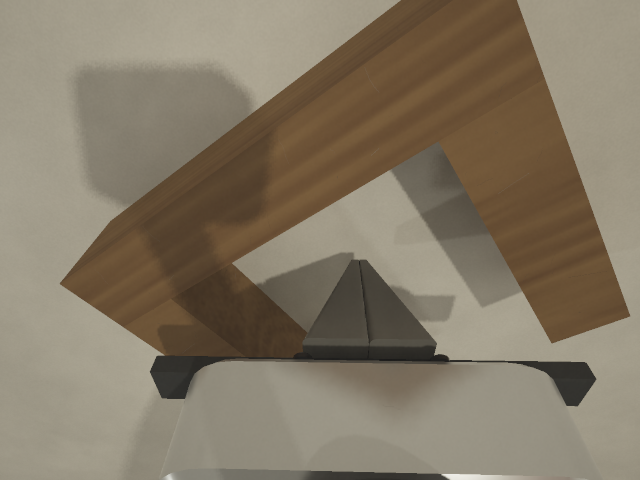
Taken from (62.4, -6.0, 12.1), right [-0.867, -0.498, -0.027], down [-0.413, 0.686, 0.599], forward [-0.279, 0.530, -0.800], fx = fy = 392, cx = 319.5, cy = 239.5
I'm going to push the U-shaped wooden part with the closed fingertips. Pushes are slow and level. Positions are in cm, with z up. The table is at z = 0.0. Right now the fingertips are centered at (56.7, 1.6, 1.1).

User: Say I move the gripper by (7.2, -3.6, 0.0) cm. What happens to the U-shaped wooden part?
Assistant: It slides along with almost no turn.

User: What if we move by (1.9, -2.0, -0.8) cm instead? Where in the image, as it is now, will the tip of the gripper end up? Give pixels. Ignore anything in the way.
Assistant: (343, 193)
